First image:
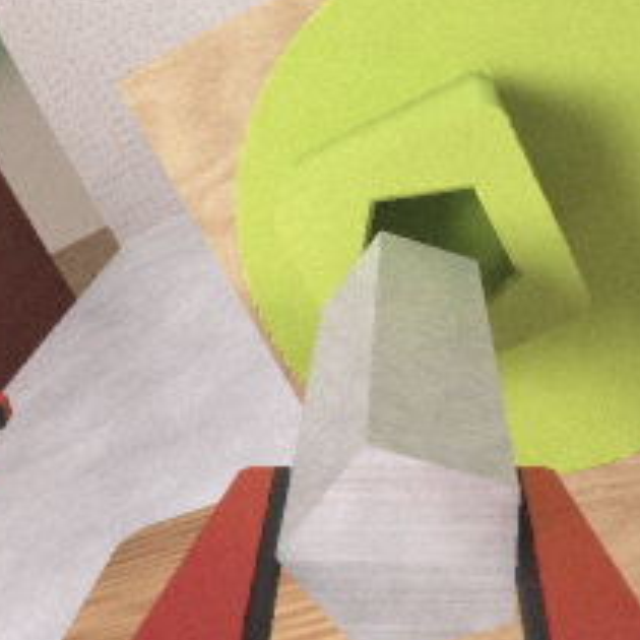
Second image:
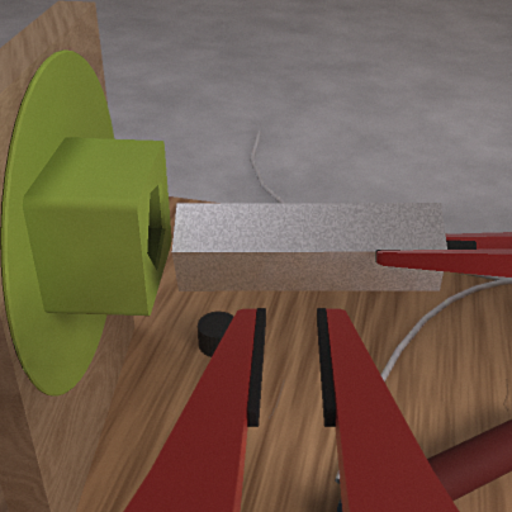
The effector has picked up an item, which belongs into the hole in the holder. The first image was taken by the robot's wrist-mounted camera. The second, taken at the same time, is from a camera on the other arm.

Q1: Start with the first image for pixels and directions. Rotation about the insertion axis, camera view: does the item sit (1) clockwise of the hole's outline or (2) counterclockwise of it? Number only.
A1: 1
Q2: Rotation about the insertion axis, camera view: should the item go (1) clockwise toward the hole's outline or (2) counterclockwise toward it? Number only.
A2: 2
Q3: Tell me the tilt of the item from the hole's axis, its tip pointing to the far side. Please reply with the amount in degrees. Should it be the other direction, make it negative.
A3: 2
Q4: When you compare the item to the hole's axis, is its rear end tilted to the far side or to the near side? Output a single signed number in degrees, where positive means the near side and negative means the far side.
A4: 2
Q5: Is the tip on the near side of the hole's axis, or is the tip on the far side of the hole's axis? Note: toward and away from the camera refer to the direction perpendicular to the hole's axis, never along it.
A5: far side
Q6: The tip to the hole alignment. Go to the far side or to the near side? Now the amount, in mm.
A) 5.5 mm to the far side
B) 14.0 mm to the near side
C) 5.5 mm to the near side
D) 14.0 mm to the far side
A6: C
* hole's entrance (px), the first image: (434, 260)
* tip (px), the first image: (407, 308)
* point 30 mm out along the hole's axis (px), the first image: (440, 323)
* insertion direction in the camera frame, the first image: [0.00, -0.37, 0.93]
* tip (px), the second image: (180, 245)
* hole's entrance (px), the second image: (156, 225)
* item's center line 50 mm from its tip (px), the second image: (331, 245)
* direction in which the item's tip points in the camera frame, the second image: [-1.00, 0.00, 0.01]
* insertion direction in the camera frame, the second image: [-1.00, -0.03, -0.01]
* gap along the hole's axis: 8.8 mm
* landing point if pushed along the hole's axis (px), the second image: (153, 244)
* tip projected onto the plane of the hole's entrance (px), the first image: (406, 291)
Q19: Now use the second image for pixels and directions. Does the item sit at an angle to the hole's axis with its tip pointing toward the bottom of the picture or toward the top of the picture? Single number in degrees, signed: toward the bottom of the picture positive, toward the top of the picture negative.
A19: 2
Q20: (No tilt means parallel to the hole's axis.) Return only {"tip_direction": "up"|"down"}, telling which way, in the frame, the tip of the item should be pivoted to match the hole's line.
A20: {"tip_direction": "up"}
